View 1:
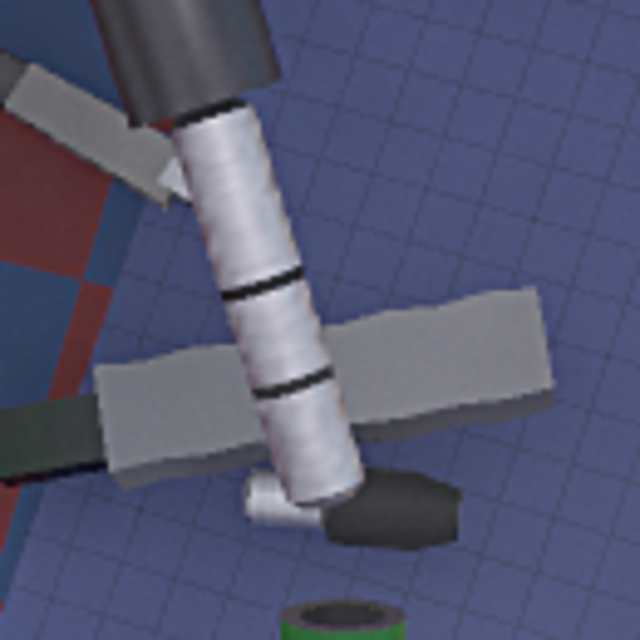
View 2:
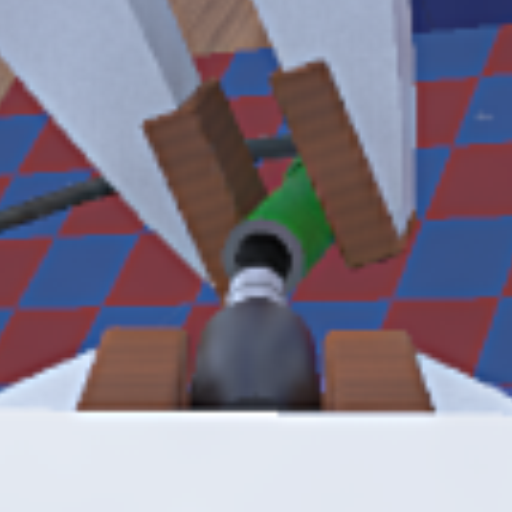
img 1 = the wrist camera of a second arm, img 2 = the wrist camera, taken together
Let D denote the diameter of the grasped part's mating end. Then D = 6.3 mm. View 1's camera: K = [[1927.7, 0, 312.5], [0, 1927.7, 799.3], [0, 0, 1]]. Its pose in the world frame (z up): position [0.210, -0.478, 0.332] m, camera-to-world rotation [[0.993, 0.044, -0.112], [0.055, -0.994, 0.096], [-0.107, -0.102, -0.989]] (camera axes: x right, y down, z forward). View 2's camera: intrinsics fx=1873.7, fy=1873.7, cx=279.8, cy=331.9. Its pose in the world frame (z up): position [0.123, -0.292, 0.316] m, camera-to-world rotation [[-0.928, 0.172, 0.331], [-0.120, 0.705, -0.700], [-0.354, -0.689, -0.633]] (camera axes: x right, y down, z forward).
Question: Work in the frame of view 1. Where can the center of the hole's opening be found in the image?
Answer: [342, 615]
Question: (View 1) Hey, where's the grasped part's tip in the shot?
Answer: [328, 499]
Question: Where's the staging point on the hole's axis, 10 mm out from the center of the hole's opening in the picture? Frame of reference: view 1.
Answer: [343, 488]
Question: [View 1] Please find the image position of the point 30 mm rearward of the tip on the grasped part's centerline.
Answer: [207, 105]
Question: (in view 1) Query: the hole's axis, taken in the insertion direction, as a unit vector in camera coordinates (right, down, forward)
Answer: [0.00, 0.93, 0.36]
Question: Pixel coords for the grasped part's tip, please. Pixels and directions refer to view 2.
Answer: [257, 293]
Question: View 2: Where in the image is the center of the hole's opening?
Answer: [263, 259]
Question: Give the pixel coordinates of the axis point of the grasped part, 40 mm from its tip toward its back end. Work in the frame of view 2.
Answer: [256, 384]
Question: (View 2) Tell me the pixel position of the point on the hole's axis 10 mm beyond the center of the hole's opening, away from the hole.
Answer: [238, 285]
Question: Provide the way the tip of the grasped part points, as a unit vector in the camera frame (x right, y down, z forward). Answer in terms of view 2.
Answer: [-0.01, -0.23, 0.97]
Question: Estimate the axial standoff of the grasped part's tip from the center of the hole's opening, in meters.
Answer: 0.009 m
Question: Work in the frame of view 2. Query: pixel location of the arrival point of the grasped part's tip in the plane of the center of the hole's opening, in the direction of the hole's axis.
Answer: [278, 271]
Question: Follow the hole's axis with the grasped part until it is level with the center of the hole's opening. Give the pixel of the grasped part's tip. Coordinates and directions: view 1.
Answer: [328, 609]
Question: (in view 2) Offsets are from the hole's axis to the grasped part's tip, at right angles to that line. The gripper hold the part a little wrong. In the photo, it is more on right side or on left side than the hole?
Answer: Right side
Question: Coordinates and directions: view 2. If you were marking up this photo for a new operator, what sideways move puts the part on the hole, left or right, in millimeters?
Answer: Left, 2 mm
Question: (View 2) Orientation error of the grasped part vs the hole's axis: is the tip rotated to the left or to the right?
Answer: left
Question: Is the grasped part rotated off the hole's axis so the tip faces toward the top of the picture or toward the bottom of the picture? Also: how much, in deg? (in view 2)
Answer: down, 6 deg
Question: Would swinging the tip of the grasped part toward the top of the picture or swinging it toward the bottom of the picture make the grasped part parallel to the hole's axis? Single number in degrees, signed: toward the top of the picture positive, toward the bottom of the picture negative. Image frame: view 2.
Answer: 6
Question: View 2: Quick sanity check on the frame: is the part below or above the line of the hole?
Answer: Below
